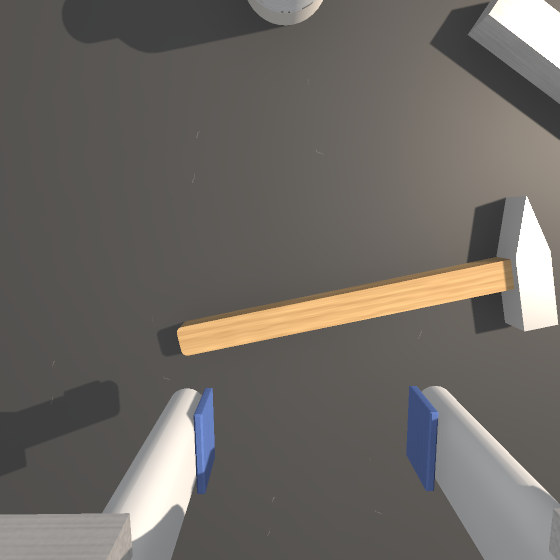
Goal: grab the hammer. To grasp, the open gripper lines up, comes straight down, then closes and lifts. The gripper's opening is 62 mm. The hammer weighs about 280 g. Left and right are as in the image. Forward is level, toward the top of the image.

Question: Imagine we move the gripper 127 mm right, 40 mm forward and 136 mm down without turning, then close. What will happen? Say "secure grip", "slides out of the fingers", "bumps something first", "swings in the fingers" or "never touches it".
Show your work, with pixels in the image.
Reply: Open fingertips: (442, 257) and (538, 257)
Their height above the table: 11 mm
Way in: a finger hits the hammer at (548, 277).
Answer: bumps something first

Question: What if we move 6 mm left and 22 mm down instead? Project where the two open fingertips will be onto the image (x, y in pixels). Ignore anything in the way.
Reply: (207, 391) and (372, 390)

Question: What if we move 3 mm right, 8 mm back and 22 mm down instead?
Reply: (231, 413) and (395, 411)

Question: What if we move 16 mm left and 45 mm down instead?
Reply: (192, 370) and (336, 368)
